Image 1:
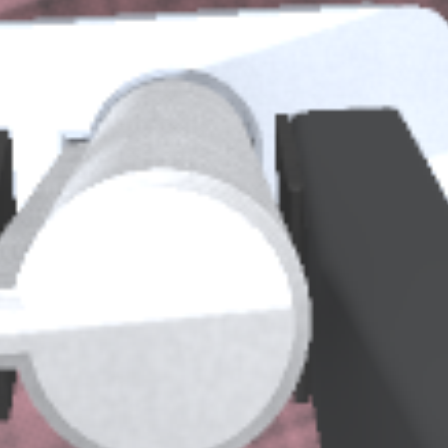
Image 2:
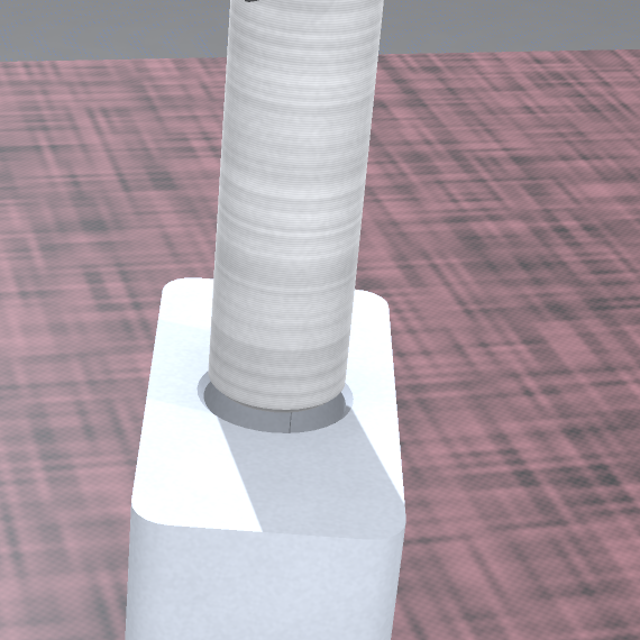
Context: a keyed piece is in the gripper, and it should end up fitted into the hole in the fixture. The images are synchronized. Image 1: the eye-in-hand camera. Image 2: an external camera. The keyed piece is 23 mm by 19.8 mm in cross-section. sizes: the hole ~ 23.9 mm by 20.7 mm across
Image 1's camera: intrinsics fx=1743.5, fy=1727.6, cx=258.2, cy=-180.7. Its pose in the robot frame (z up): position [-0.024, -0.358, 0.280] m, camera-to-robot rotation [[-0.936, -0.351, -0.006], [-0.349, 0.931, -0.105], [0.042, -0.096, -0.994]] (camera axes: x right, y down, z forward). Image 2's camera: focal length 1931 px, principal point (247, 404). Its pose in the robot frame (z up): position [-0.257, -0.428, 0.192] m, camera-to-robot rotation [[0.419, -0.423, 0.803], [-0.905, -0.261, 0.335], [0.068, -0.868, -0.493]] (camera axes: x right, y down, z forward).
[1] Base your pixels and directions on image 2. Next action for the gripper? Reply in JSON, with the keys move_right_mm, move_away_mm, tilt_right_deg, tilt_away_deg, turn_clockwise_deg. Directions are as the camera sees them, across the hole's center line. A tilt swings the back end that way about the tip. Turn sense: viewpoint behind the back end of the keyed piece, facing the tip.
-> {"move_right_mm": 0.0, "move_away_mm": -0.3, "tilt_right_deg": 0, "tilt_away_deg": 0, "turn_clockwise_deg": 0}
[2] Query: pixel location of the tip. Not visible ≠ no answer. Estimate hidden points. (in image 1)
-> (172, 158)
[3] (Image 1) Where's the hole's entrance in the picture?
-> (174, 156)
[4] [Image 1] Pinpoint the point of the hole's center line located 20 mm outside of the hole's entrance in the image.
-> (173, 173)
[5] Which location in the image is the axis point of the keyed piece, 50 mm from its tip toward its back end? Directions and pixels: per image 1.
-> (168, 210)
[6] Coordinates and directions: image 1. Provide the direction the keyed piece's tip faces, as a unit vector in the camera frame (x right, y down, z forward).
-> [-0.04, 0.09, 0.99]
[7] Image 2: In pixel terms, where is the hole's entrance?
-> (275, 393)
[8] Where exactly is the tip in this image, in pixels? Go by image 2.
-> (276, 382)
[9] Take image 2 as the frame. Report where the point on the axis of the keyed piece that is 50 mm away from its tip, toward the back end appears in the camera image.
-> (302, 50)
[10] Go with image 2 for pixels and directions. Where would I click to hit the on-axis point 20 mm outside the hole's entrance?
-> (286, 268)
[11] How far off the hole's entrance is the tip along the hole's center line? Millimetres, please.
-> 1.6 mm
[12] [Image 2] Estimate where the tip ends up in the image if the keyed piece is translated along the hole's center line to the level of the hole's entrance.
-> (275, 392)
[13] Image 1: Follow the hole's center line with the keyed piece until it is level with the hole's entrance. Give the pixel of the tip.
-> (172, 157)
